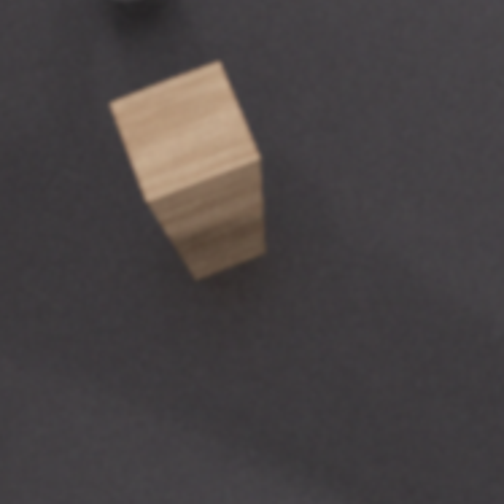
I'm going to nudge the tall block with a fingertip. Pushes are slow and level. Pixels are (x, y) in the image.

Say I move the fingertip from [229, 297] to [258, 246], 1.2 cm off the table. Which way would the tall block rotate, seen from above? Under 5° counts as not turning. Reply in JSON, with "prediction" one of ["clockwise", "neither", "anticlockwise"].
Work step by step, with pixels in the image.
In the image, it goes mostly up.
The center of mass is at [204, 193]. Projected to the push's height, it's at [215, 226].
The push's line passes right of the center of mass.
Pushing up, right of the center of mass, turns it counterclockwise.
Answer: {"prediction": "anticlockwise"}
